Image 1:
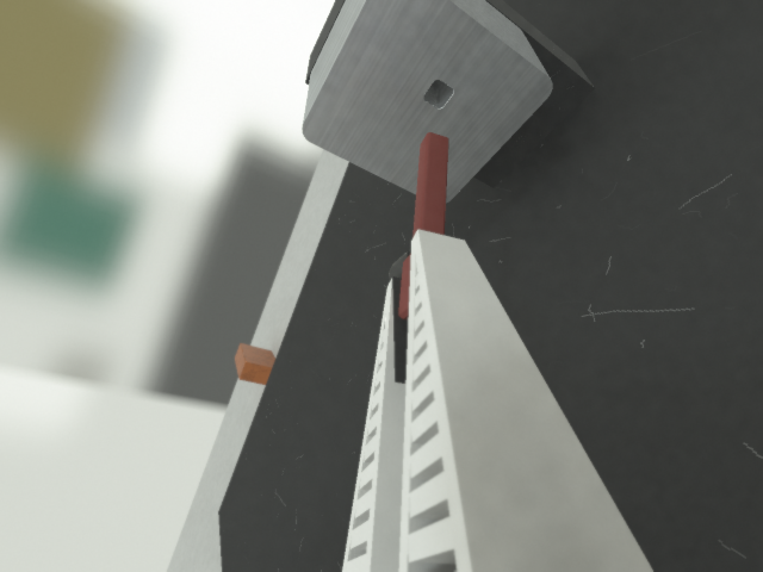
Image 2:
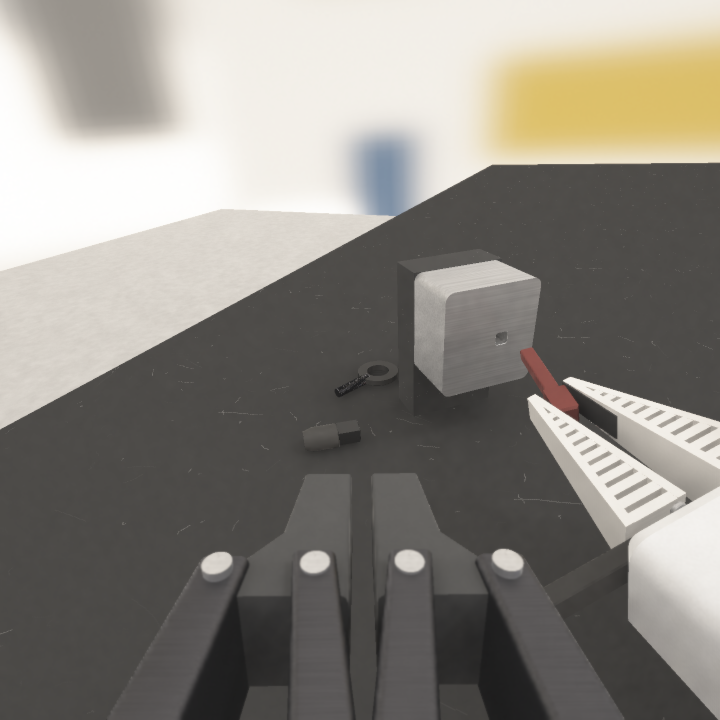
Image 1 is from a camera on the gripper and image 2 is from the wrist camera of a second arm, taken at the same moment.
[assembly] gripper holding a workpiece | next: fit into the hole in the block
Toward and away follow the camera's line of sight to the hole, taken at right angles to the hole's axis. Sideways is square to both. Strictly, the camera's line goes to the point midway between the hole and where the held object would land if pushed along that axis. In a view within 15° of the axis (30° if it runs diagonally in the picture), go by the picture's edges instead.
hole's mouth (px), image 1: [438, 94]
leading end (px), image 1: [434, 141]
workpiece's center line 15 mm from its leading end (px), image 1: [431, 183]
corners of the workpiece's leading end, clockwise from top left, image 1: [429, 131], [448, 137], [439, 150], [421, 145]
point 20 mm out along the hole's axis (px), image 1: [446, 127]
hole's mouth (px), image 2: [501, 338]
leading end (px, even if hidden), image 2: [526, 353]
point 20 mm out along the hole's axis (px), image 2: [522, 352]
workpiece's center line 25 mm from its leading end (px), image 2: [543, 379]
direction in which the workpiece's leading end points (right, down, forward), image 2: [-0.01, -0.52, 0.85]
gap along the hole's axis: 27 mm
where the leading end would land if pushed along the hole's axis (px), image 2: [498, 334]
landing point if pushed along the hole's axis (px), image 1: [425, 96]
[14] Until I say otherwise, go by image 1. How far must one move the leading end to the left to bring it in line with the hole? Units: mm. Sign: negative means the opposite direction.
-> -4
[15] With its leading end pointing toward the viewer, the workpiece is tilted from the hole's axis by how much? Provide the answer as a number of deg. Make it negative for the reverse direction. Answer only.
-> 14
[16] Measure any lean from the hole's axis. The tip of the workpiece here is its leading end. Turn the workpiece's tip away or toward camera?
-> away
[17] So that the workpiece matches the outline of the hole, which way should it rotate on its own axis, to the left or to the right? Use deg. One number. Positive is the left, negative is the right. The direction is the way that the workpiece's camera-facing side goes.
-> -14
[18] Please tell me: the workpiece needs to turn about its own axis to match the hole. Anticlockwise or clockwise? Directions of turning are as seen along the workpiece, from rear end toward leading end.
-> clockwise
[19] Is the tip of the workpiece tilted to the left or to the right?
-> The tip is tilted to the right.
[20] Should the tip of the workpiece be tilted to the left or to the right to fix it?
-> The tip should be tilted to the left.
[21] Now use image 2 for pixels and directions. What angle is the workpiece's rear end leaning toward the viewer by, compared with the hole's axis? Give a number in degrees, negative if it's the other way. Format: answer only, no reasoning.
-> 13
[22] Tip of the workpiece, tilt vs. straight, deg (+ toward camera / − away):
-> -13°
